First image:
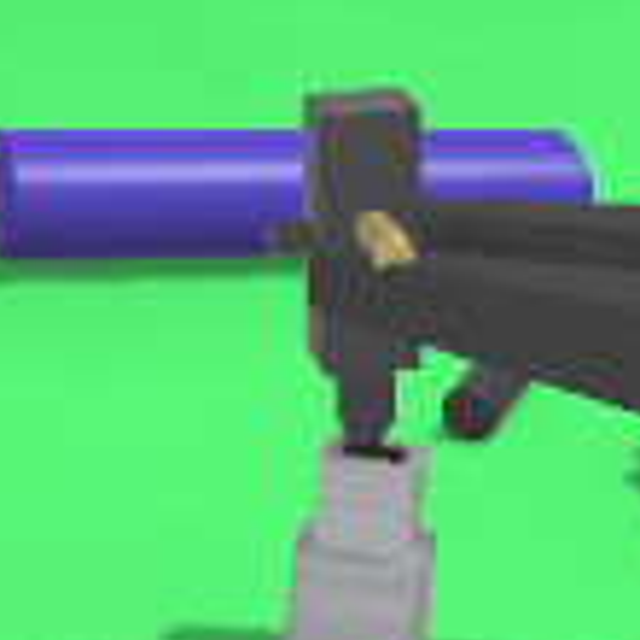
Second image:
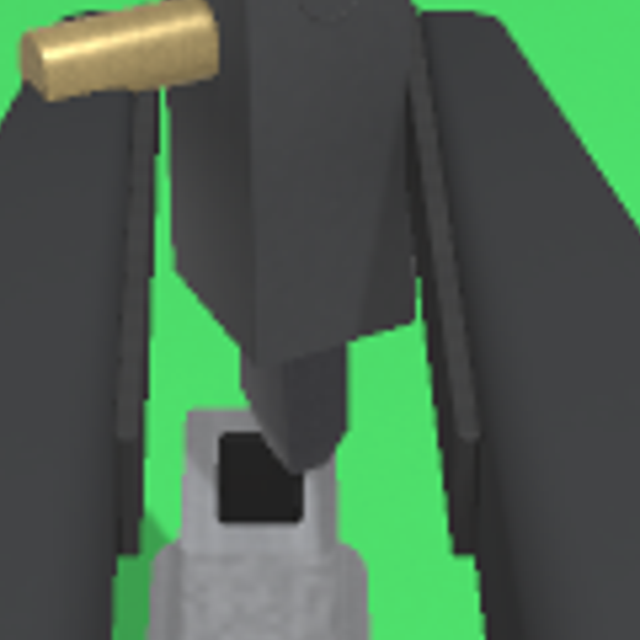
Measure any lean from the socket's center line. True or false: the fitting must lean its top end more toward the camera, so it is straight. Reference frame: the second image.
True
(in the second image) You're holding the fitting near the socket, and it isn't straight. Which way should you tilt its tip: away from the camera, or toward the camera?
away
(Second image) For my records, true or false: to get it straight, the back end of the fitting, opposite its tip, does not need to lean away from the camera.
True
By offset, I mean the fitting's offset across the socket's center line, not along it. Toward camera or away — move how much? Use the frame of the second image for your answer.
1.6 mm toward the camera.
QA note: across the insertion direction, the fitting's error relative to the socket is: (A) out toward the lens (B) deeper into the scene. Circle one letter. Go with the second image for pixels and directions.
B
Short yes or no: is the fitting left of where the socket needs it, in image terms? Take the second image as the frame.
No
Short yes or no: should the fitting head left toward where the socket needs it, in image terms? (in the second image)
Yes
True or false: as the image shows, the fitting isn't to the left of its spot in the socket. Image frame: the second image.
True
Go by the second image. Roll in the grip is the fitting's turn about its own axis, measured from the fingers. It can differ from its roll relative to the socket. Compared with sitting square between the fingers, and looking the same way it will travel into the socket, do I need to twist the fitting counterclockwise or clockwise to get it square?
clockwise
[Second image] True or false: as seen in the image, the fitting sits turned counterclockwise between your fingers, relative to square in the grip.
True
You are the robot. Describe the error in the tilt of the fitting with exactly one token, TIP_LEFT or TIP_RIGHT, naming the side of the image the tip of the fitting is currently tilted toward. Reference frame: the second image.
TIP_RIGHT
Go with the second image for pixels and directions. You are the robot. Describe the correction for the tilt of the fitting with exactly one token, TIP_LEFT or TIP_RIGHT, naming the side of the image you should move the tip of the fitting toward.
TIP_LEFT
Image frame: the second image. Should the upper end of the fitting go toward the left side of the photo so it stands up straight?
No
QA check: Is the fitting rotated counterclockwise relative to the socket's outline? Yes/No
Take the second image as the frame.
Yes
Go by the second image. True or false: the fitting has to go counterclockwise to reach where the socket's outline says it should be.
False.
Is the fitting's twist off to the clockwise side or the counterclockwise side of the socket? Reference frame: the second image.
counterclockwise
